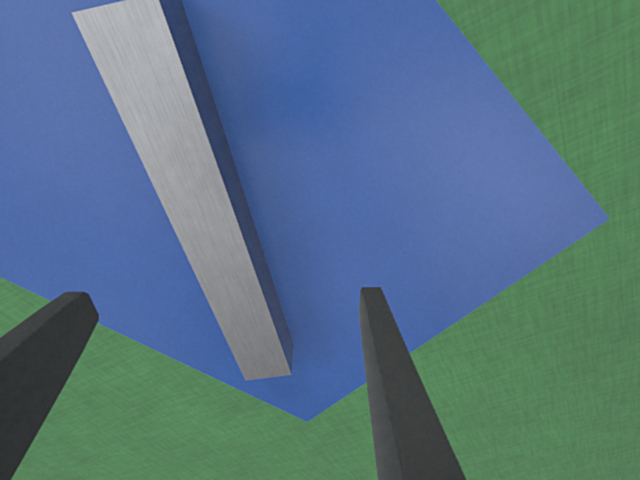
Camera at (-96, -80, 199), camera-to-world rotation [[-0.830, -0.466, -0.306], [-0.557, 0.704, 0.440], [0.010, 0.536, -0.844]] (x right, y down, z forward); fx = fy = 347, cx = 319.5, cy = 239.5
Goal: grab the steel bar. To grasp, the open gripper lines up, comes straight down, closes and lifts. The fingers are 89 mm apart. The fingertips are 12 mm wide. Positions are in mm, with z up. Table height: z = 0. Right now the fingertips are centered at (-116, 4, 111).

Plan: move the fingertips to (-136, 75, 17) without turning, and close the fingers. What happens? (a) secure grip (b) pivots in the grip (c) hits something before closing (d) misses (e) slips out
b

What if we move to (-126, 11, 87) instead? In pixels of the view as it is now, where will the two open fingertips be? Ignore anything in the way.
(147, 285) and (362, 281)
